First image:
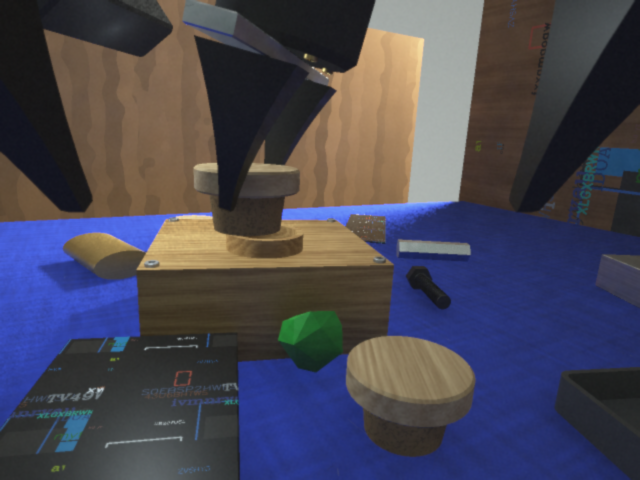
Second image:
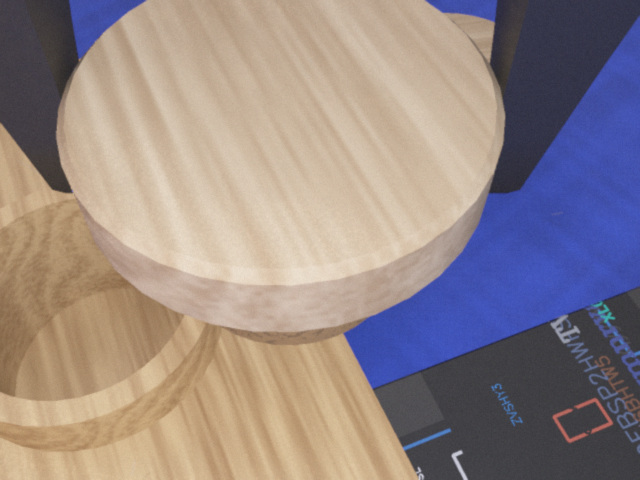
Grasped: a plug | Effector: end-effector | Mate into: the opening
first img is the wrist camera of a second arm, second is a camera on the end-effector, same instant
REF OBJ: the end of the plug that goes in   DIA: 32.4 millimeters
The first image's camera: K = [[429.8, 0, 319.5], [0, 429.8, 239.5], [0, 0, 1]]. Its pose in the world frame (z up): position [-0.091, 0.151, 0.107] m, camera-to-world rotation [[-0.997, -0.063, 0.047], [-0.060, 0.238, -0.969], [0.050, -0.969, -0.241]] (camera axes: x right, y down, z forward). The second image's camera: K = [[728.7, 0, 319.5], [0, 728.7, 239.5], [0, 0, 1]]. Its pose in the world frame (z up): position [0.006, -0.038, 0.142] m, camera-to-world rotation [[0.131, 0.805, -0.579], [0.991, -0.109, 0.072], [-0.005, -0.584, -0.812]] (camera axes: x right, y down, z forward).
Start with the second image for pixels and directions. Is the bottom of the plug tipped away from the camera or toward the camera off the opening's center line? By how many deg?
0 degrees
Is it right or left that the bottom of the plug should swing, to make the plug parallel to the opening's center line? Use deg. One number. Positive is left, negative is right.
0
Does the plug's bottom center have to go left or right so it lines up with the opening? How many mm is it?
Left, 29.5 mm
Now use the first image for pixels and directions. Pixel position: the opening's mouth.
[265, 231]
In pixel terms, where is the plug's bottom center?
[247, 228]
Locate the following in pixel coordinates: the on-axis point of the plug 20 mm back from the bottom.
[247, 183]
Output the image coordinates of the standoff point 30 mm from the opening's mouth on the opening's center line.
[266, 173]
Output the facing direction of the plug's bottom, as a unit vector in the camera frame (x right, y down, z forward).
[-0.05, 0.97, 0.25]
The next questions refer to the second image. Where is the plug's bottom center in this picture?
[290, 246]
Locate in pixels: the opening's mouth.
[72, 289]
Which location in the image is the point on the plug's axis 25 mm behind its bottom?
[282, 107]
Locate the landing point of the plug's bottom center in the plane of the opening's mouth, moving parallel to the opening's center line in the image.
[292, 279]
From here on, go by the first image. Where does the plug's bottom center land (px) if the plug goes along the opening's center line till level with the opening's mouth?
[247, 245]
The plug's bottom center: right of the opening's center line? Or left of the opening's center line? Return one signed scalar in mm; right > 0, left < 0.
-8.5
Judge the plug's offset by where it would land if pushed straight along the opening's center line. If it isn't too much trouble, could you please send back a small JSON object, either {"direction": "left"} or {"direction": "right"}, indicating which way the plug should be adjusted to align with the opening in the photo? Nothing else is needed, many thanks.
{"direction": "right"}
